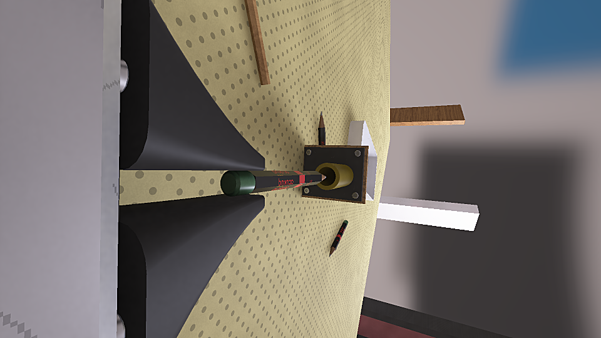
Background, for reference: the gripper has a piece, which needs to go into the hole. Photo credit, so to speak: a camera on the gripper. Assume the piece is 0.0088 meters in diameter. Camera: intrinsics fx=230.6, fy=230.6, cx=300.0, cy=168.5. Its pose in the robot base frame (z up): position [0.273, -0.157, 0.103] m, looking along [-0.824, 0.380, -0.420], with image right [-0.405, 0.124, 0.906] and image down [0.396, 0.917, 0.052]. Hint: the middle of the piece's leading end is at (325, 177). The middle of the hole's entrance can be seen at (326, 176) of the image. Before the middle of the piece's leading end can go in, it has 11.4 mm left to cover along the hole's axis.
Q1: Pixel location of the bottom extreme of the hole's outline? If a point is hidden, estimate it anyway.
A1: (327, 185)
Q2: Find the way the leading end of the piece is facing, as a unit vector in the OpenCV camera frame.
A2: [0.42, 0.01, 0.91]
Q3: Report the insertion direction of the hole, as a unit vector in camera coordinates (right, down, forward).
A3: [0.42, 0.01, 0.91]
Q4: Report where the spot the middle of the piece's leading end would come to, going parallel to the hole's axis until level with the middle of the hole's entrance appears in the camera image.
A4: (330, 176)
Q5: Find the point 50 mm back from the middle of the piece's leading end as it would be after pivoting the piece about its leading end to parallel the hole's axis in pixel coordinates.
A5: (295, 179)
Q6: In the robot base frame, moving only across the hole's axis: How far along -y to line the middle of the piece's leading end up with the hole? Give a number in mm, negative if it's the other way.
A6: 0.0
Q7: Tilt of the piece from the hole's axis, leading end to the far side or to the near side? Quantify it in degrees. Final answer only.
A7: 0 degrees
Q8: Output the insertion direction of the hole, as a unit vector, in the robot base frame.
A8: [-0.91, 0.41, 0.00]
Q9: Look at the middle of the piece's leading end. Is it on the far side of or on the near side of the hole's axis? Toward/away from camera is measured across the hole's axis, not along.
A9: Near side
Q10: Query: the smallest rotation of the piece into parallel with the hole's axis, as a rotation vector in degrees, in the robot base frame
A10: [0, 0, 0]
